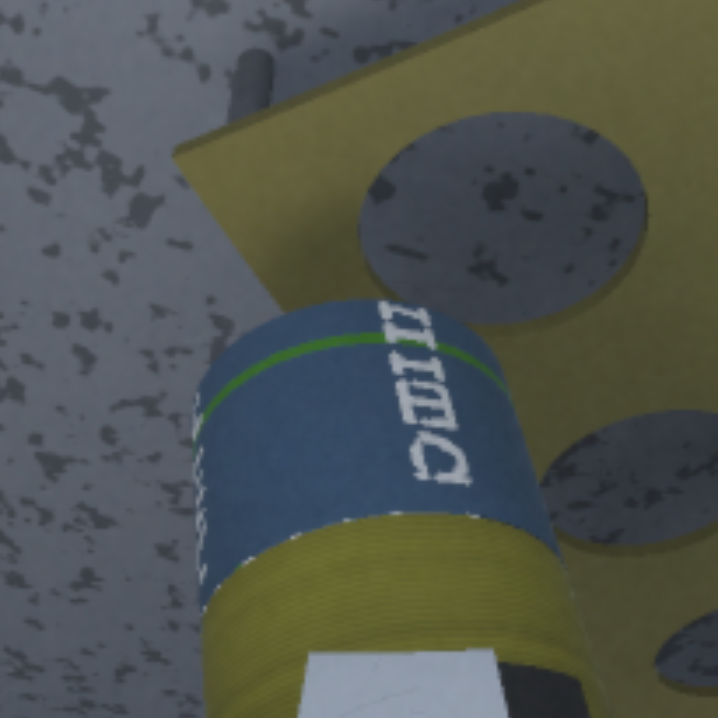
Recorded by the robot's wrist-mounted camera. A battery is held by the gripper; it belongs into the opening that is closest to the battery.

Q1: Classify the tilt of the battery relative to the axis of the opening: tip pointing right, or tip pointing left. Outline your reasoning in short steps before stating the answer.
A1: Tip at (350, 413)
20 mm back along its center line: (376, 563)
If it were straight, that would be at (348, 566)
The difference has a component of 28.7 px right
At about 10.82 px/mm, that's 28.7 / 10.82 = 2.7 mm
Its back end leans asin(2.7 / 20) = 8° that way, so its tip points left
Final answer: Left

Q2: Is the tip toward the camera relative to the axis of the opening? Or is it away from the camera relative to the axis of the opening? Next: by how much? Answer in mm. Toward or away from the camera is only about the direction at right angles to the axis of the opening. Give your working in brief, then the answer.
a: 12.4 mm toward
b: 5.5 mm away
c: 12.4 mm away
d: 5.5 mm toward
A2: Tip at (350, 413), opening at (504, 232)
Gap along the axis ≈ 22.2 mm
Pushed straight in, it lands at (352, 276)
Its miss has a component of 35.6 px away from the camera
Scale that way ≈ 6.47 px/mm
Offset = 35.6 / 6.47 = 5.5 mm
Final answer: b

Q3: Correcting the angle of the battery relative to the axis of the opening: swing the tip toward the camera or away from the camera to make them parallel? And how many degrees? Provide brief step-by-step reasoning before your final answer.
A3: If it were straight, the battery would be seen about 48° from end-on
It's seen about 47° from end-on
Its back end leans 48 - 47 = 1° toward the camera, so its tip points away from the camera
Final answer: Toward, 1°

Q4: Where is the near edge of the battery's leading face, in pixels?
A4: (336, 298)

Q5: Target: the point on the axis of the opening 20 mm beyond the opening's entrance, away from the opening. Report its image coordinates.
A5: (521, 353)
